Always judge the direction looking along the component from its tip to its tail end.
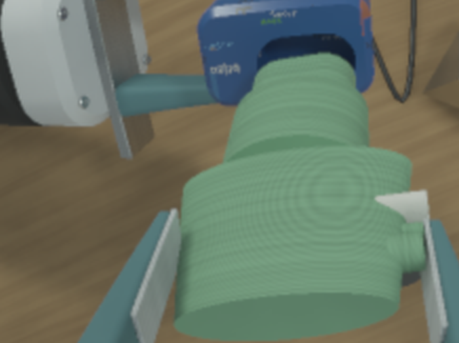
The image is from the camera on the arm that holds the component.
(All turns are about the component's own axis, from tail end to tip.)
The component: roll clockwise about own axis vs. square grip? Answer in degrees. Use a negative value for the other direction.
11

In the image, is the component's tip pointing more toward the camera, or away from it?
Away
